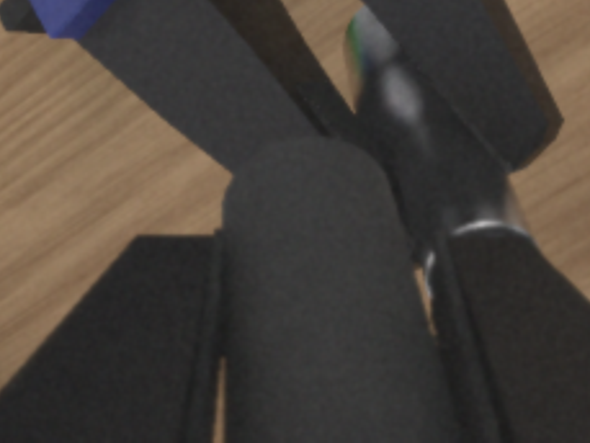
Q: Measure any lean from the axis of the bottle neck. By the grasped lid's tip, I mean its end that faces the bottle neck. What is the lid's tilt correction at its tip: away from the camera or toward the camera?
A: The tip needs 4.1° away from the camera.
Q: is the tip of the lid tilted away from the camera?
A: no
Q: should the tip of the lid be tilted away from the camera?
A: yes
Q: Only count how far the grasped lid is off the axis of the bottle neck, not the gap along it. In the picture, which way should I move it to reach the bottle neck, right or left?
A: right
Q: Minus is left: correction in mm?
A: 17.2 mm
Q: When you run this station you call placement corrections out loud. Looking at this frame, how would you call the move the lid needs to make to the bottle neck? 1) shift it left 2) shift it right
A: 2
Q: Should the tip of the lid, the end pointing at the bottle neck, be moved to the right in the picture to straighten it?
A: Yes
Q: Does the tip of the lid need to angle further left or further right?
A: Further right
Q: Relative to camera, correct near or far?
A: Far
